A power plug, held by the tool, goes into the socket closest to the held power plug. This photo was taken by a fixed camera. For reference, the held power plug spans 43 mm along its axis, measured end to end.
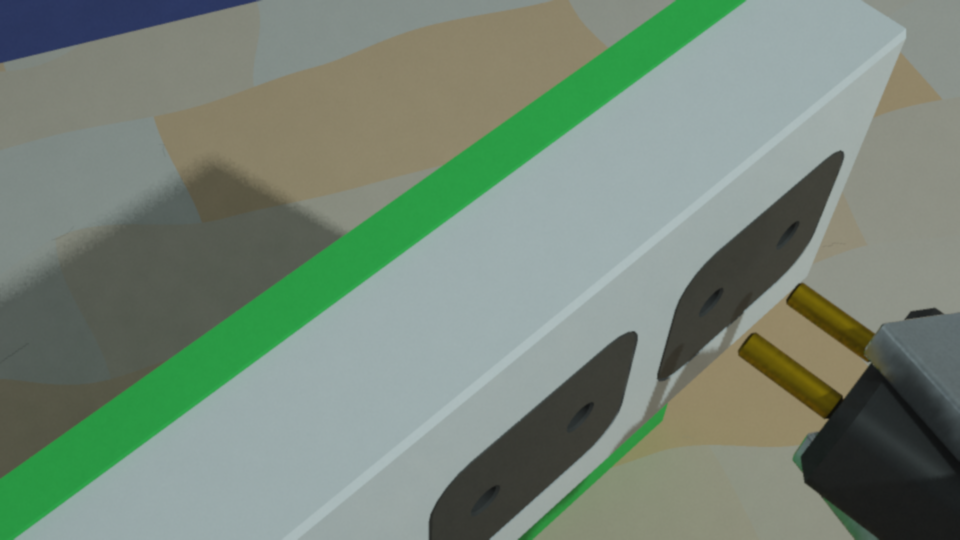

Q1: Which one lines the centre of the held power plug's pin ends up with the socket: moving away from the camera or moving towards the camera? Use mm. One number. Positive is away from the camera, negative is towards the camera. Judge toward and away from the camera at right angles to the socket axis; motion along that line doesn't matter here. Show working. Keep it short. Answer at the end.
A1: Tip at (769, 315), socket at (750, 268)
Gap along the axis ≈ 7.7 mm
Pushed straight in, it lands at (730, 285)
Its miss has a component of 4.9 px towards the camera
Scale that way ≈ 1.64 px/mm
Offset = 4.9 / 1.64 = 3.0 mm
=> 3.0
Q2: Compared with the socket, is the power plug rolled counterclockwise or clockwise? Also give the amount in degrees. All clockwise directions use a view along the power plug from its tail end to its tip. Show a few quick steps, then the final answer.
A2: Across its tip, its midline runs from (762, 325) to (775, 306)
Matched to the socket, that would run from (765, 322) to (773, 309)
So it's rolled about 22° clockwise
=> clockwise, 22 degrees
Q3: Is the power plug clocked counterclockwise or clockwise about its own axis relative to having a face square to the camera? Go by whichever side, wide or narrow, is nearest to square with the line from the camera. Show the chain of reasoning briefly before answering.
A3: Across its tip, its midline runs from (762, 325) to (775, 306)
Square to the camera, that would run from (760, 327) to (777, 304)
So it's rolled about 33° counterclockwise
=> counterclockwise
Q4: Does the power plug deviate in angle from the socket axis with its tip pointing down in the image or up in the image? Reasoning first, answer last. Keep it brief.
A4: Tip at (769, 315)
20 mm back along its center line: (881, 396)
If it were straight, that would be at (877, 399)
The difference has a component of 4.7 px up in the image
At about 6.87 px/mm, that's 4.7 / 6.87 = 0.7 mm
Its tail end leans asin(0.7 / 20) = 2° that way, so its tip points down in the image
=> down
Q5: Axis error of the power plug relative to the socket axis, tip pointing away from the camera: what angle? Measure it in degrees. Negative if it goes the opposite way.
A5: -8
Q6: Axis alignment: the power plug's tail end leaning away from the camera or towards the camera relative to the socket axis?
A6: away
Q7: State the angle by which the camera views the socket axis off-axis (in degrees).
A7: 76 degrees
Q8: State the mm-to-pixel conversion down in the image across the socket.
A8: 6.5
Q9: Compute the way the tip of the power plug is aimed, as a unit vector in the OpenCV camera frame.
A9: [-0.76, -0.59, 0.27]
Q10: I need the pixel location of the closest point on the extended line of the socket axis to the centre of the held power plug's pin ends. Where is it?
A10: (789, 298)
